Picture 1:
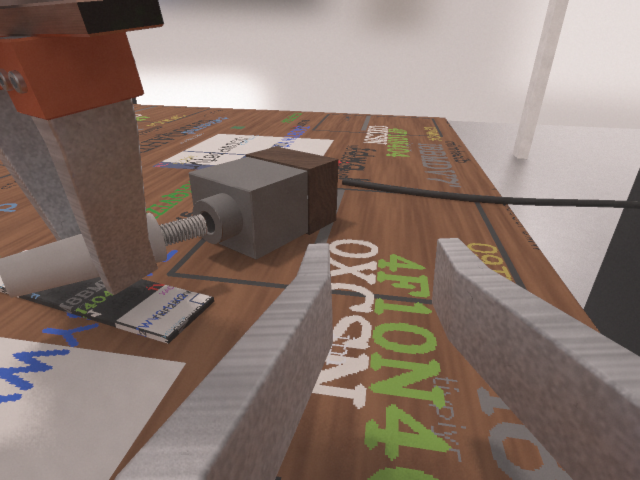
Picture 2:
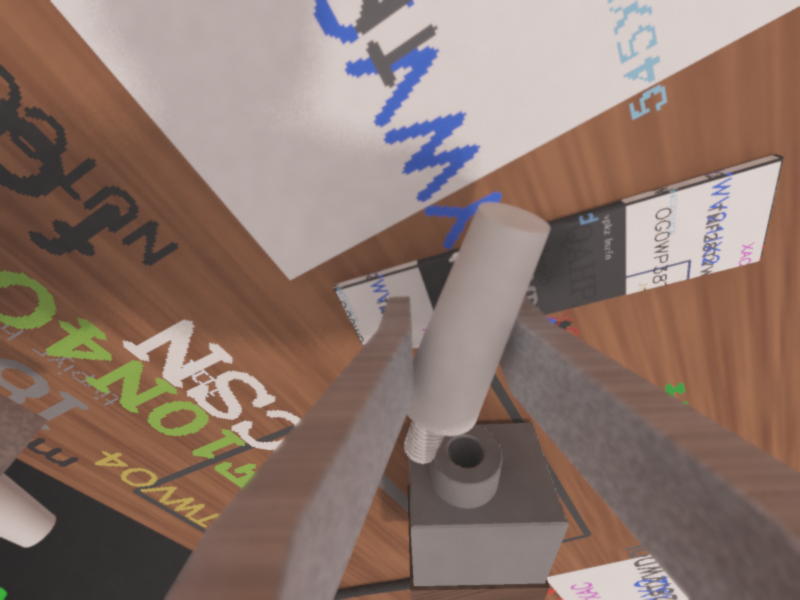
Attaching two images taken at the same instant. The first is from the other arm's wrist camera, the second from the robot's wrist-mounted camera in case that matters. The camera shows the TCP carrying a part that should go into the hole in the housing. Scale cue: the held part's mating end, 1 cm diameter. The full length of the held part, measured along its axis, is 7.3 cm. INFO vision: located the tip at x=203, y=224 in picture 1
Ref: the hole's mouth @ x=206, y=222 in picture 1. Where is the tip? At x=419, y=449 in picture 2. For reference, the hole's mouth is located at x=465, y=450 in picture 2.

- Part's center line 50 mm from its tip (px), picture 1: x=78, y=258
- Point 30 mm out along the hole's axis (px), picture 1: x=152, y=243
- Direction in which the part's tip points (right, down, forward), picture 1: [0.78, -0.29, 0.55]
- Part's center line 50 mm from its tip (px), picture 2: x=475, y=312
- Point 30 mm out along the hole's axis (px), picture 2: x=471, y=386
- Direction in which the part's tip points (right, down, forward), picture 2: [-0.22, 0.82, 0.53]
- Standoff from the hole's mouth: 13.1 mm
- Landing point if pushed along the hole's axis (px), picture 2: x=420, y=474
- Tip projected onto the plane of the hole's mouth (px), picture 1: x=225, y=215

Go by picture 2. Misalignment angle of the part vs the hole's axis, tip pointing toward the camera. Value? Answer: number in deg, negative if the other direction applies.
3.5

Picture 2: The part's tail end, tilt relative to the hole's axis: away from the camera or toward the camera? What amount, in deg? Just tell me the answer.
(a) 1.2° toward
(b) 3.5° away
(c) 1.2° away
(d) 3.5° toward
b

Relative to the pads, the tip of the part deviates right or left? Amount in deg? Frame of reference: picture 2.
Left, 15.3°

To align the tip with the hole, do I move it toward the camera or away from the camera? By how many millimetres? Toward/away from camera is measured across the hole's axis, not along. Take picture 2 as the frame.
Away, 9.8 mm

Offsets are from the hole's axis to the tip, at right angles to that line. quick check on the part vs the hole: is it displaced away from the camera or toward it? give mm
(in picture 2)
toward the camera, 9.8 mm

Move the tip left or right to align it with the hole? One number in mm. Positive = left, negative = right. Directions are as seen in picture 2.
-14.1

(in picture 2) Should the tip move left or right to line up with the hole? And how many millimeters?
Right, 14.1 mm

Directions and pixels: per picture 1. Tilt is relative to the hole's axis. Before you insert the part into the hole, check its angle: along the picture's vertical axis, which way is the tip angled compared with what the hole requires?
Down
